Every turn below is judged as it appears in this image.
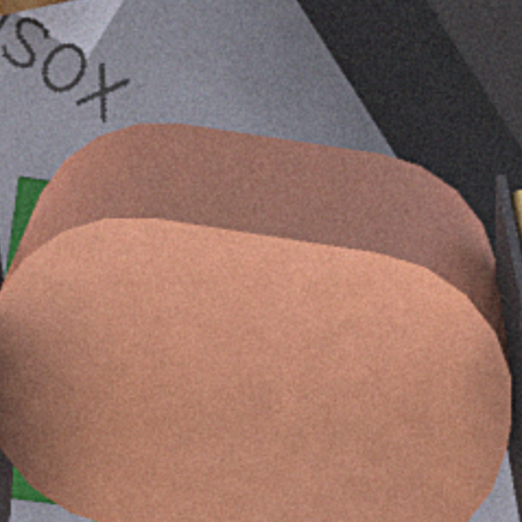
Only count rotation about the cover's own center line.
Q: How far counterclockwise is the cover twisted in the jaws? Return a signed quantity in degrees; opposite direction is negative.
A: -11
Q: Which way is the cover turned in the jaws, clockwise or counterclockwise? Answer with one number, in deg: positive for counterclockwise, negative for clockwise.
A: -11
